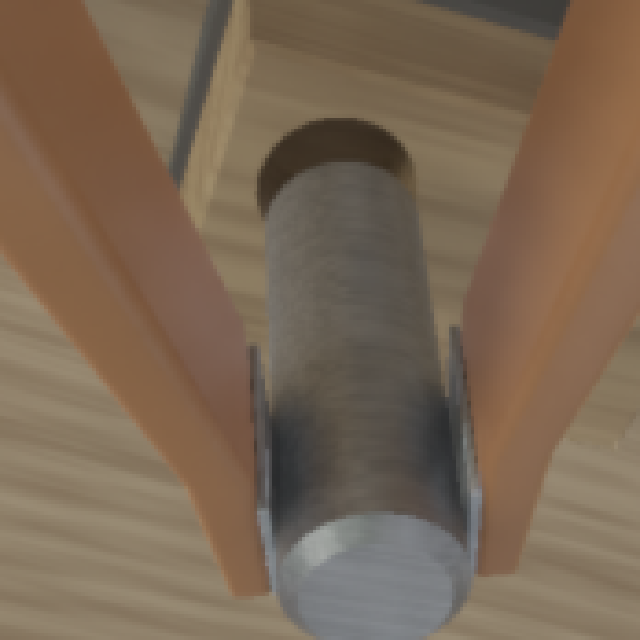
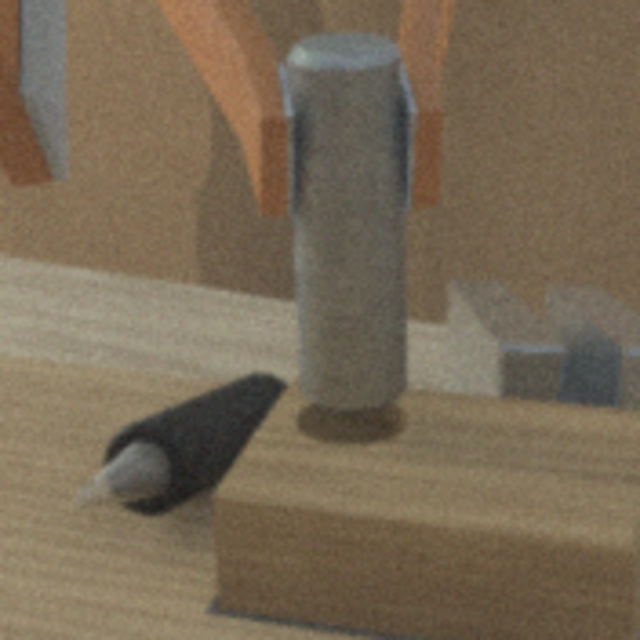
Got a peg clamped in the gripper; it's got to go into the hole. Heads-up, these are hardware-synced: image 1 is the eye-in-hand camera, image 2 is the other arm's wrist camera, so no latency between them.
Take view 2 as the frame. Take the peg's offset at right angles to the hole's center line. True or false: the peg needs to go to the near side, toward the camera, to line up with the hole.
False
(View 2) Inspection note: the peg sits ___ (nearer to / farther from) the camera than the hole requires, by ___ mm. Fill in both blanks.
Nearer to, 1.1 mm
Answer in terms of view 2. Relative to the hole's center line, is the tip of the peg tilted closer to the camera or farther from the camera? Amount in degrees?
1° closer
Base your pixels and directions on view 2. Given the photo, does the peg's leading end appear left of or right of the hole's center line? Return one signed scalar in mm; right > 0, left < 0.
0.4
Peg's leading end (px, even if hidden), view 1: (341, 221)
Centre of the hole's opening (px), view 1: (336, 190)
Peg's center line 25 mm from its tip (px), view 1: (352, 347)
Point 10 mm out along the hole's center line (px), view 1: (340, 237)
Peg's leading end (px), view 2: (353, 396)
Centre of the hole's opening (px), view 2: (352, 419)
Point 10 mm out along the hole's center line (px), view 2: (351, 368)
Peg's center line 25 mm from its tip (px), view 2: (350, 263)
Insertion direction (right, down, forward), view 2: [0.04, 0.94, 0.35]
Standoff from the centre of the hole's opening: 5.1 mm
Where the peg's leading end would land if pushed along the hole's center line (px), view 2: (354, 422)
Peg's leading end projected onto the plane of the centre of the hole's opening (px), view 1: (339, 198)
